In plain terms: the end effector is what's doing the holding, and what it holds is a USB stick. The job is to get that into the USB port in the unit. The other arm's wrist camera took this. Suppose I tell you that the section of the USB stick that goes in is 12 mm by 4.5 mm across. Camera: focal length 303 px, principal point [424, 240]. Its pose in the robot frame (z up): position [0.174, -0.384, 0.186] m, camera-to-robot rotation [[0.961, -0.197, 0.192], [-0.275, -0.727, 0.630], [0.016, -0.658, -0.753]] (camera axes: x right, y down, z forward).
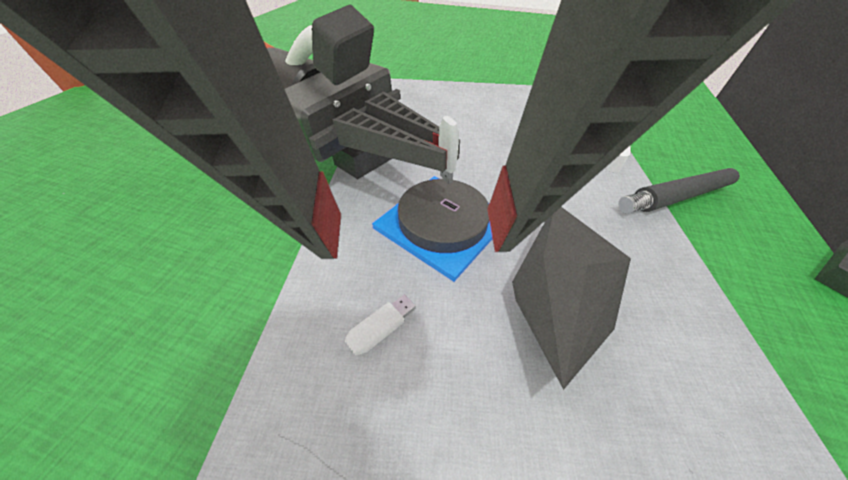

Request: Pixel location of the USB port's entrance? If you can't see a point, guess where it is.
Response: [450, 205]
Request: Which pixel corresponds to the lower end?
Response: [446, 178]
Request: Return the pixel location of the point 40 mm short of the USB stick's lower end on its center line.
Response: [449, 131]
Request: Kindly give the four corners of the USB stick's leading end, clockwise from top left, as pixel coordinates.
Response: [439, 175], [444, 173], [452, 182], [447, 184]
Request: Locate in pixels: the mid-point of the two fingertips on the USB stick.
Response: [451, 155]
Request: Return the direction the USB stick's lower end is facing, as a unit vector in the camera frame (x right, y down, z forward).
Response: [0.01, 0.63, 0.78]
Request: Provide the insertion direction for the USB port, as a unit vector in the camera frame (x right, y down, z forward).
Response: [-0.02, 0.66, 0.75]
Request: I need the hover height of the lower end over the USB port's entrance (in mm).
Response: 21.3 mm
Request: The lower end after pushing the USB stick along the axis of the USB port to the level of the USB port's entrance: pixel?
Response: [444, 200]
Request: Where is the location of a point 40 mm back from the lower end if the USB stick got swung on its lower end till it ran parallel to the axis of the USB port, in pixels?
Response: [450, 130]
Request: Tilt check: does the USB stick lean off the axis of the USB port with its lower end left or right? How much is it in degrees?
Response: right, 1.1°
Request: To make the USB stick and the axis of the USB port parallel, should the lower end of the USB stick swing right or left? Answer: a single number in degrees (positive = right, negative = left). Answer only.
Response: -1.1
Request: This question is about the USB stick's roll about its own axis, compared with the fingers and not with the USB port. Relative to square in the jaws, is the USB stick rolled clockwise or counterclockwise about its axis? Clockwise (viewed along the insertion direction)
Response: clockwise
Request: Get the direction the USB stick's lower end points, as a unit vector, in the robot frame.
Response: [0.04, 0.03, -1.00]
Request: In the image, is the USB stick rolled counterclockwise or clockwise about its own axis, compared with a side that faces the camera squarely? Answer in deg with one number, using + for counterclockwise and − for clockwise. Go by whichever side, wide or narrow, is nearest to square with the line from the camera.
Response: 34.9
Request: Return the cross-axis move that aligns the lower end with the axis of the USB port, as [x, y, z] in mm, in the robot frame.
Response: [2.5, -6.9, 0.0]
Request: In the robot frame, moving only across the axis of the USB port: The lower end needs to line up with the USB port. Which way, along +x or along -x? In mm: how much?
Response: +x, 2.5 mm
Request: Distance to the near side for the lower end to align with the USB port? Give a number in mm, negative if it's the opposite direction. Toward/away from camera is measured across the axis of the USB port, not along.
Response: 5.4
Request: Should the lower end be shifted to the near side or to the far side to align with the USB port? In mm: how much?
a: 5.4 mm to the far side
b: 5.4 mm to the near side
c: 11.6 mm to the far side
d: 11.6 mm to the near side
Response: b
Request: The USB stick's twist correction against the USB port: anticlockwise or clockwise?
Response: The twist correction is anticlockwise.
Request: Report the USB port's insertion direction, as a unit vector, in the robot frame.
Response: [0.00, 0.00, -1.00]
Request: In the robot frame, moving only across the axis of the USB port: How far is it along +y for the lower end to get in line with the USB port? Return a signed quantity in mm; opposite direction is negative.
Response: -6.9
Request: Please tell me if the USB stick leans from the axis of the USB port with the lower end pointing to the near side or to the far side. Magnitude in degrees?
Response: far side, 2.5°
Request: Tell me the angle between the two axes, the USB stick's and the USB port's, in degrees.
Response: 2.8°
